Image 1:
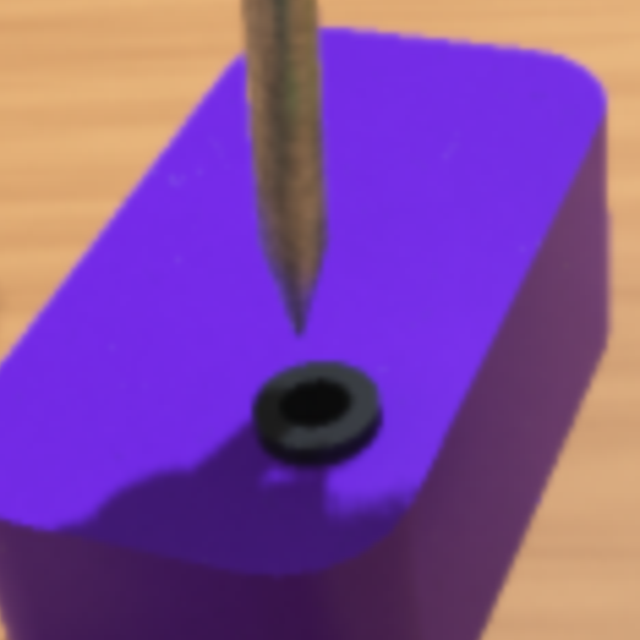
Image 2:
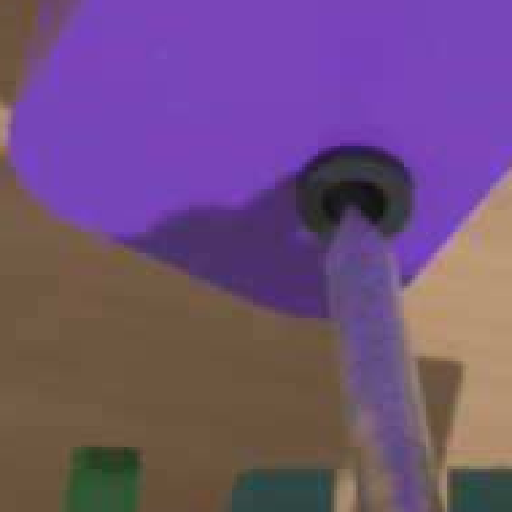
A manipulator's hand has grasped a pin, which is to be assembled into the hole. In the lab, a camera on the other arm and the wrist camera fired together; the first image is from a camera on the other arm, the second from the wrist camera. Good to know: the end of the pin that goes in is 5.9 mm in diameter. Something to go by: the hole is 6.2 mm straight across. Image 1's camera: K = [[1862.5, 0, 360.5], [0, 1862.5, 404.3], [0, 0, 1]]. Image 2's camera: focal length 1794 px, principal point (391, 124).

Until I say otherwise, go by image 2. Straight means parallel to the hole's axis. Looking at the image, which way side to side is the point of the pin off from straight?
Left

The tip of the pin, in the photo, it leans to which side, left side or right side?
left

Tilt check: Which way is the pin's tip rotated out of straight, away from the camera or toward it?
The tip is rotated 10° away from the camera.

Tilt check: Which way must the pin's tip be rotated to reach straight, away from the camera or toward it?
The tip must be rotated 10° toward the camera.

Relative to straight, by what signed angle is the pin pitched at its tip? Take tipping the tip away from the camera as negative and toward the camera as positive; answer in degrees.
-10°

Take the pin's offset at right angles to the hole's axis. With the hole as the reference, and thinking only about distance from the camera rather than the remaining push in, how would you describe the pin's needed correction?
Further from the camera

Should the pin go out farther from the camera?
Yes
